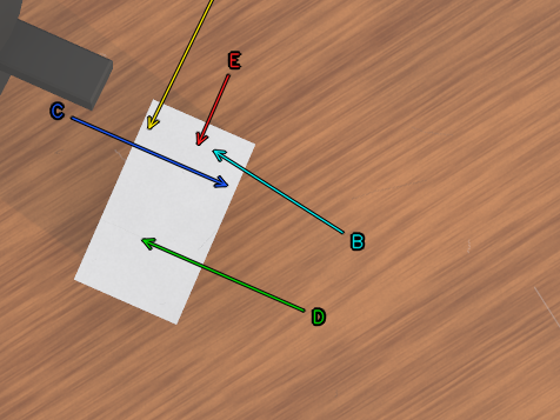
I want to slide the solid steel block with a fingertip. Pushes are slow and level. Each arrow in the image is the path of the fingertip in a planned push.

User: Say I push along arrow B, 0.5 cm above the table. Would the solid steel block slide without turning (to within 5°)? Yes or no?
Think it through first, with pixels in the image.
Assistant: The push goes from [342, 232] to [214, 151].
In the image, it goes mostly left.
The center of mass is at [168, 209].
The push's line passes above the center of mass.
Pushing left, above the center of mass, turns it counterclockwise.
Answer: No
